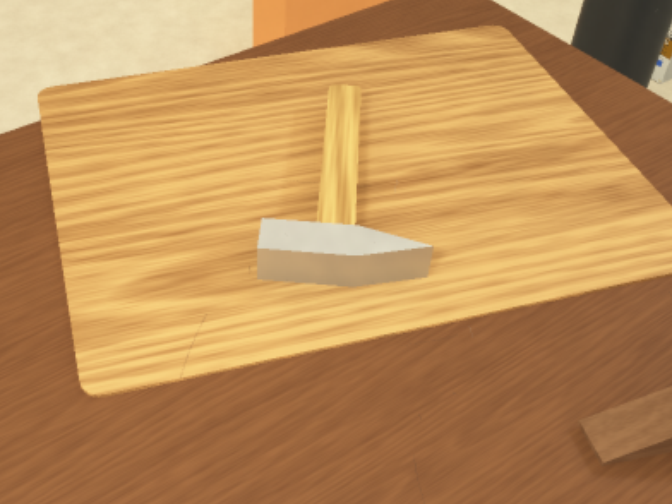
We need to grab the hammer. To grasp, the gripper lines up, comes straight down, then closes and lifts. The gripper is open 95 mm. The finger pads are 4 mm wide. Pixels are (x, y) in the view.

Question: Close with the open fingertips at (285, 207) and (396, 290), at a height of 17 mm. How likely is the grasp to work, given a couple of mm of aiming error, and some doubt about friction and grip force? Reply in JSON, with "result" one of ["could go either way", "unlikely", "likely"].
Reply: {"result": "could go either way"}
